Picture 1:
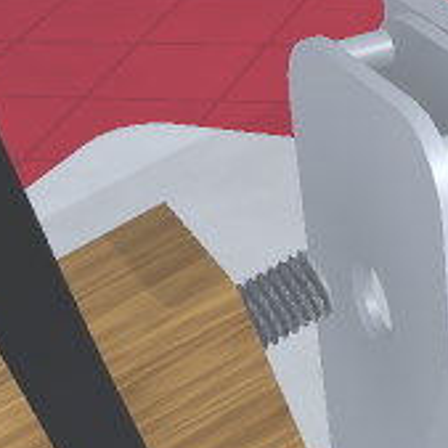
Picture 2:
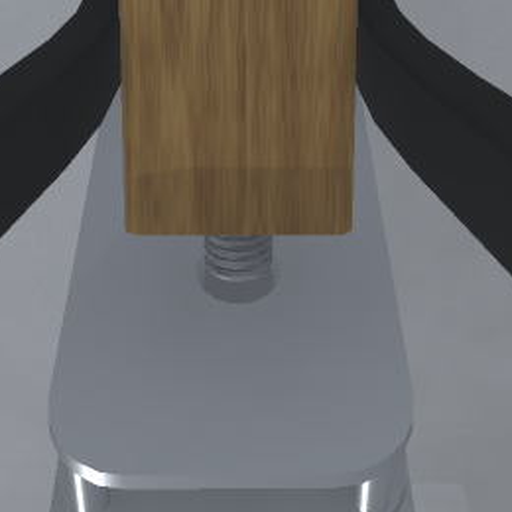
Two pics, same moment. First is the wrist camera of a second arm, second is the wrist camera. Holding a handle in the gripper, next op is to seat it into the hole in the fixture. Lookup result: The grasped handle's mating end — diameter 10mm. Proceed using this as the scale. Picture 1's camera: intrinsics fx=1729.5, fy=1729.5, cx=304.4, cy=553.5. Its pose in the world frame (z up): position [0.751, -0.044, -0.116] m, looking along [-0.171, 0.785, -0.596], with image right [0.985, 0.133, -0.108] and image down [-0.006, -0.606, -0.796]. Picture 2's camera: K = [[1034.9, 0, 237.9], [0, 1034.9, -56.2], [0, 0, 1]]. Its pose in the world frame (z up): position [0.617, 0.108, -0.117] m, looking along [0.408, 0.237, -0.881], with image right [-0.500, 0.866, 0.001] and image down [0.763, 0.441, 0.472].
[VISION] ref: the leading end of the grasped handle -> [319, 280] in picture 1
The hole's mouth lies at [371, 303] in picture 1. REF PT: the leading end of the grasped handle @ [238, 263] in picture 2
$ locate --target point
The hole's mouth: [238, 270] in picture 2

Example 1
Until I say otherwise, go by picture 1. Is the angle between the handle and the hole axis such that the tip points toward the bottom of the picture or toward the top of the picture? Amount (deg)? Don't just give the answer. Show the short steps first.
Tip at [319, 280]
30 mm back along its center line: [125, 385]
If it were straight, that would be at [111, 342]
The difference has a component of 45.2 px toward the bottom of the picture
At about 7.59 px/mm, that's 45.2 / 7.59 = 6.0 mm
Its rear end leans asin(6.0 / 30) = 12° that way, so its tip points toward the top of the picture
Answer: 12° up
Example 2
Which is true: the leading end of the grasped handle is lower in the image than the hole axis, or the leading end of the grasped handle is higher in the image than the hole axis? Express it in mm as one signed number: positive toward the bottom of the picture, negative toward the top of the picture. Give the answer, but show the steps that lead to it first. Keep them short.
Tip at [319, 280], hole at [371, 303]
Gap along the axis ≈ 7.2 mm
Pushed straight in, it lands at [367, 266]
Its miss has a component of 36.8 px toward the top of the picture
Scale that way ≈ 7.31 px/mm
Offset = 36.8 / 7.31 = 5.0 mm
Answer: -5.0
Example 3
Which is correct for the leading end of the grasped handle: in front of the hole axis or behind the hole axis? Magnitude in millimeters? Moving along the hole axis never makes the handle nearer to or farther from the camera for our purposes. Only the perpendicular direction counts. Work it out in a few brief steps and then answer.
Picture 1: tip at [319, 280], hole at [371, 303]
Picture 2: tip at [238, 263], hole at [238, 270]
Let g be the gap along the axis, d the offset away from picture 1's camera, and s the offset downward in picture 1
s ≈ -5.0 mm
In picture 1 it looks 5.9 mm out along the axis: 0.94 g + 0.33 d = 5.9
In picture 2 it looks 0.0 mm across the axis (right is positive): 0.87 d - 0.49 s = 0.0
Solving: g = 7.3 mm, d = -2.8 mm
Answer: 2.8 mm in front
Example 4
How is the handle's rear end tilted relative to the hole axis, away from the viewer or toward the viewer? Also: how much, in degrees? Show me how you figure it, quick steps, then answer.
If it were straight, the handle would be seen about 72° from end-on
It's seen about 80° from end-on
Its rear end leans 80 - 72 = 8° away from the viewer, so its tip points toward the viewer
Answer: 8° away
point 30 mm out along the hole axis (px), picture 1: [169, 365]
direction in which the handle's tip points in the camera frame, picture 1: [0.87, -0.49, 0.10]
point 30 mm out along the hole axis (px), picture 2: [236, 111]
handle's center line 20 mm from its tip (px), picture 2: [238, 135]
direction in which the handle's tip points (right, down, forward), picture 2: [0.00, 0.97, 0.25]
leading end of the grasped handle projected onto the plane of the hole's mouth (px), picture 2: [238, 299]
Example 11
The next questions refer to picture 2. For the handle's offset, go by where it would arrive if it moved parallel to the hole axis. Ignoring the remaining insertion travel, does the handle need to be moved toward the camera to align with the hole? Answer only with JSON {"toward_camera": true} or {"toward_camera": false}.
{"toward_camera": false}
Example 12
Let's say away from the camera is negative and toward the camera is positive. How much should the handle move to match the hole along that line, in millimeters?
-5.8 mm
